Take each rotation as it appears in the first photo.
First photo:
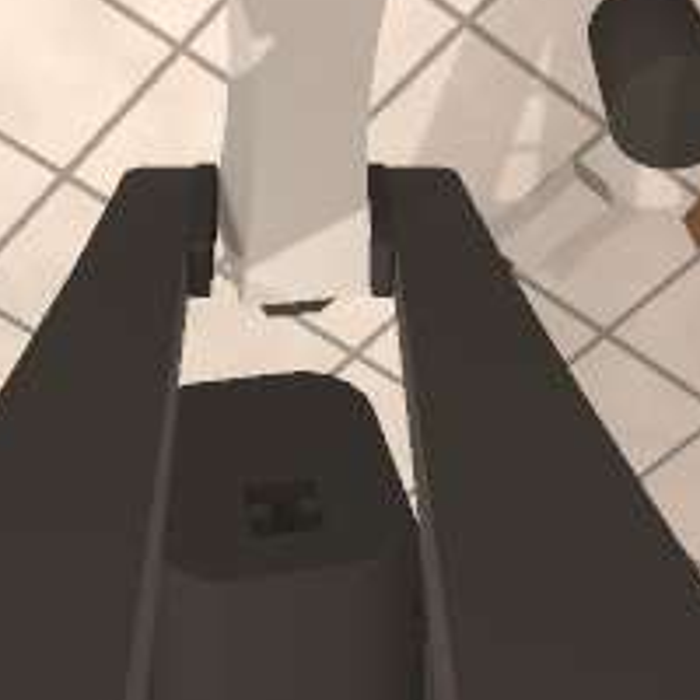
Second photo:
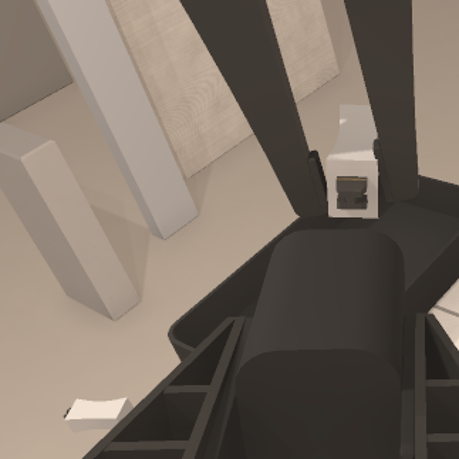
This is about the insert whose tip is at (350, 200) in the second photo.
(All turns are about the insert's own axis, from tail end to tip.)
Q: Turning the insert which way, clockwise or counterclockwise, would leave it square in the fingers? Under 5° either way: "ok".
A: clockwise
